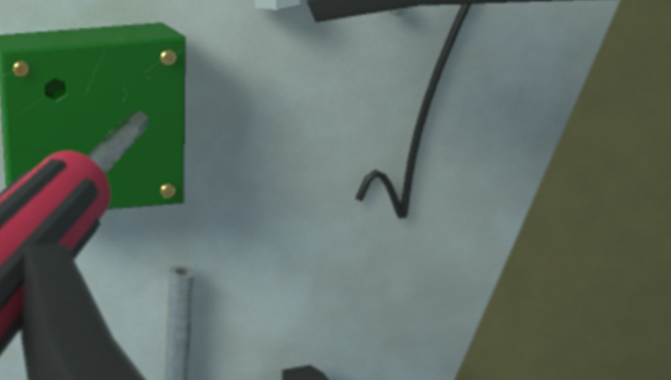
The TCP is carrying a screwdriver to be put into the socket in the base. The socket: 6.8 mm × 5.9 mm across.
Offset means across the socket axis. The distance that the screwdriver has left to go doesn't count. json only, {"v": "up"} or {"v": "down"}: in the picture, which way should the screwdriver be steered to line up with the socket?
{"v": "up"}

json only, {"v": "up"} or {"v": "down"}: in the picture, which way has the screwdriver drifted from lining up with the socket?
{"v": "down"}

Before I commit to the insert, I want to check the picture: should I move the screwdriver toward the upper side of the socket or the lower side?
Move it toward the upper side in the picture.

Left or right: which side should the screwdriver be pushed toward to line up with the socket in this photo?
left

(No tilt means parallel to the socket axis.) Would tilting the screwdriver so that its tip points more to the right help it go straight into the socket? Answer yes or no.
no

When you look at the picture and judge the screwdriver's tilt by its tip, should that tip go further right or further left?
The tip should go further left.
